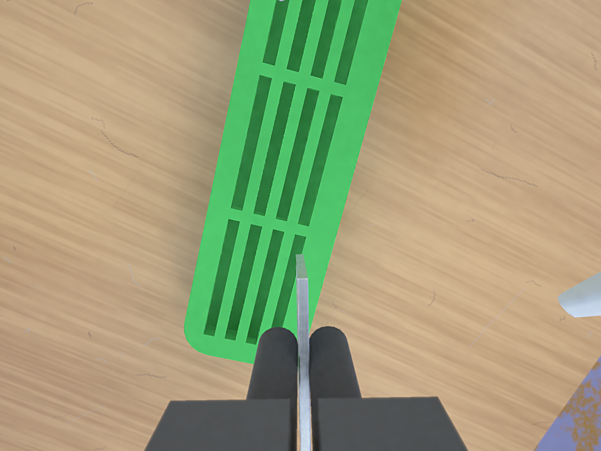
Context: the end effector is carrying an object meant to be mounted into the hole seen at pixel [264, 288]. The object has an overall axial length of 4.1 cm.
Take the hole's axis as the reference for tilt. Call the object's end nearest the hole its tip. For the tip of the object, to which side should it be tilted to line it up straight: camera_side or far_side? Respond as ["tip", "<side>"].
["tip", "camera_side"]
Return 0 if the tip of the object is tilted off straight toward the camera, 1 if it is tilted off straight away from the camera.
1
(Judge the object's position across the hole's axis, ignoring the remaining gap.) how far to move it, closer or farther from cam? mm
closer, 2 mm
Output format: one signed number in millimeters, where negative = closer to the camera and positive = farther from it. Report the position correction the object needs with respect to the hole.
-2
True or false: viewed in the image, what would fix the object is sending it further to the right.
False
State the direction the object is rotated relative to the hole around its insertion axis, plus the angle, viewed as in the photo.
counterclockwise, 14.8°
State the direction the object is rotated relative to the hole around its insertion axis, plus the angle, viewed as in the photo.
counterclockwise, 14.8°
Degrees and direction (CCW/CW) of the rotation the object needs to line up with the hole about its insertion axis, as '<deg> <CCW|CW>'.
14.8 CW
